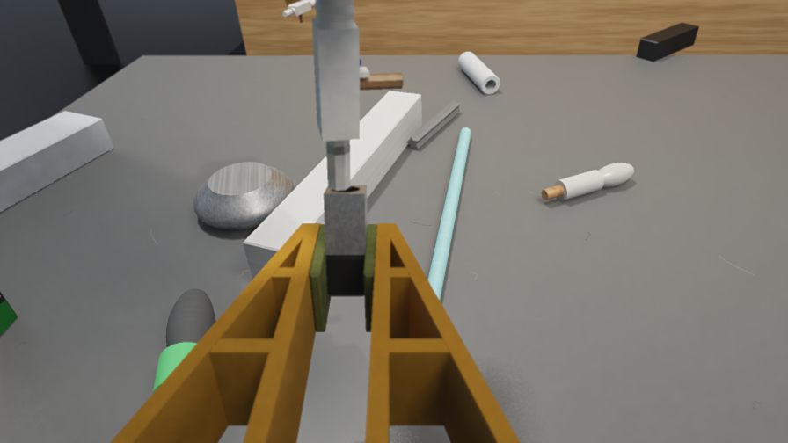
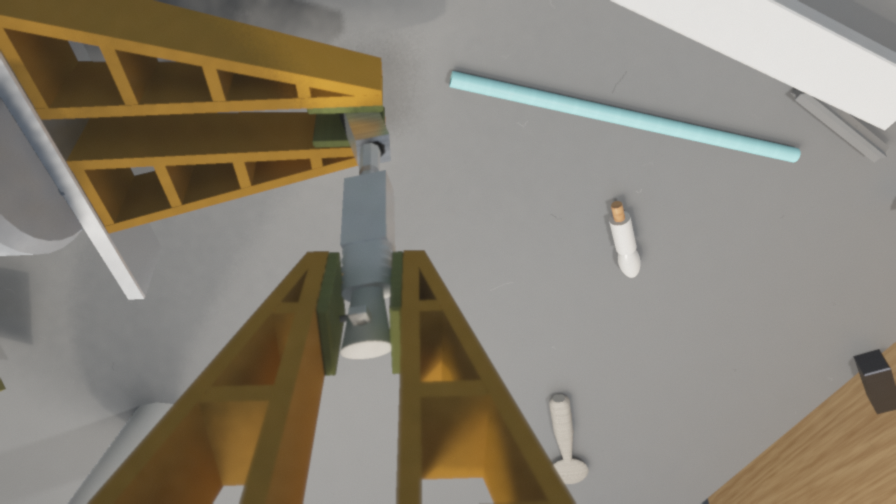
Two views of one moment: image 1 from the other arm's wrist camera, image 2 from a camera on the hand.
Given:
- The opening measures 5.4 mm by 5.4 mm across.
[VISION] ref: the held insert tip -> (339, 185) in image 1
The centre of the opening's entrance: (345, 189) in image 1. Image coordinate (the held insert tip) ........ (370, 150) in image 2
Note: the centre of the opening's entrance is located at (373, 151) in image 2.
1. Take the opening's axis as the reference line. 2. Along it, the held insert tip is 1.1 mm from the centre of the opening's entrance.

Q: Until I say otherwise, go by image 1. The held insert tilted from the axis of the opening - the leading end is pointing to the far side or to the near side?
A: Far side

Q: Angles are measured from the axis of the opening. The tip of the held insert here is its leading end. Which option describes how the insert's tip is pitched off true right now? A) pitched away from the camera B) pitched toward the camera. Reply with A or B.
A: A

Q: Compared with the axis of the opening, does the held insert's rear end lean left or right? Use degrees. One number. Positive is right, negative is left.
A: 0

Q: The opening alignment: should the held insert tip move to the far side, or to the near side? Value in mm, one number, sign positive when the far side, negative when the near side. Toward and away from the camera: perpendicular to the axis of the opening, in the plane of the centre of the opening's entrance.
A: 1.0

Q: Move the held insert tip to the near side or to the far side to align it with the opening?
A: Far side
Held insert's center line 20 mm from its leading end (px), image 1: (336, 94)
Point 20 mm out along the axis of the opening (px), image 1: (343, 94)
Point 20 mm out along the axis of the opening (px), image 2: (395, 202)
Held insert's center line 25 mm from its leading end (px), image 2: (368, 223)
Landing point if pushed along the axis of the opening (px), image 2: (369, 147)
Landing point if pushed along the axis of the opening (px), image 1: (339, 190)

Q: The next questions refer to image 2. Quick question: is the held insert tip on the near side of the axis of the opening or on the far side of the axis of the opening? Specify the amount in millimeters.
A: 1.5 mm to the near side

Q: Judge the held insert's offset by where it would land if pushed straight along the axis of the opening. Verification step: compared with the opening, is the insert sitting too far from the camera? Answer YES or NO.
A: NO
